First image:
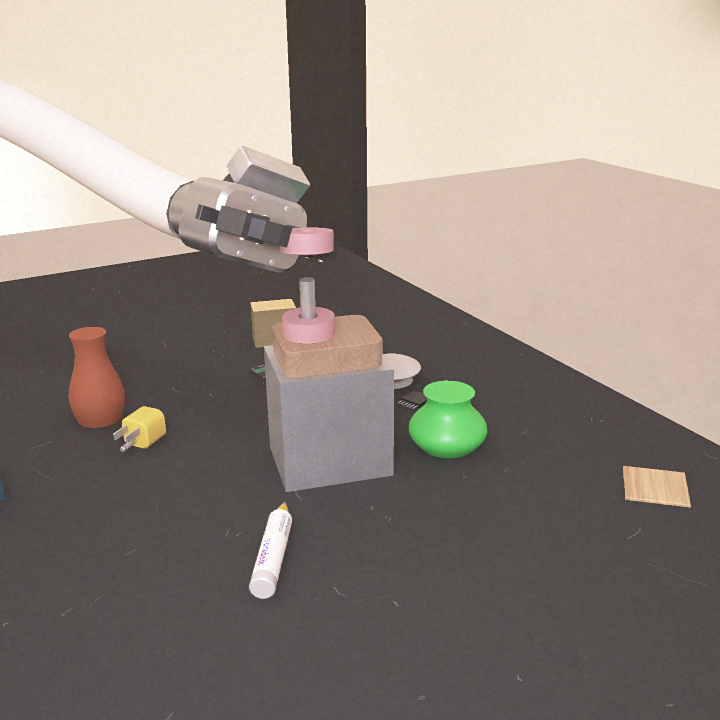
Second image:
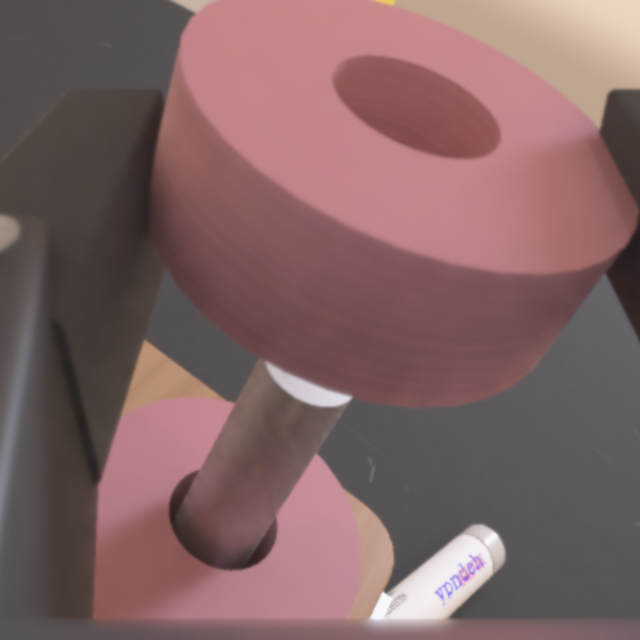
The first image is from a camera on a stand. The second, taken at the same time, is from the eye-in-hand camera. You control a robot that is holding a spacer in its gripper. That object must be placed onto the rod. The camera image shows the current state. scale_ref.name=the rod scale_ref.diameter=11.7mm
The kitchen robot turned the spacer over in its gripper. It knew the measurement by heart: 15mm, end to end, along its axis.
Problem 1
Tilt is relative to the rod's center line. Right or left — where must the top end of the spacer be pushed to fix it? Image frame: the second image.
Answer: It must be pushed to the right.
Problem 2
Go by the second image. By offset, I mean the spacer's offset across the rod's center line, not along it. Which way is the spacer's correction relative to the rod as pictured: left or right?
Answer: Right
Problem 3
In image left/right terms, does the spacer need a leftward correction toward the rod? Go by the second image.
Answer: No
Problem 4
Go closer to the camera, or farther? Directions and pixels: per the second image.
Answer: Farther.
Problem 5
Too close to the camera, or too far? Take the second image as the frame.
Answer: Too close.
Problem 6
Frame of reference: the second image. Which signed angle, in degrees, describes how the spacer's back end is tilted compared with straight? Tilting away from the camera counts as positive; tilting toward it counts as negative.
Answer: -8°
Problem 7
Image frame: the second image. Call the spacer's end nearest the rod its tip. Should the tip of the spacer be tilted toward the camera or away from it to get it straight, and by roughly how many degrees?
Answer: Toward the camera, 8°
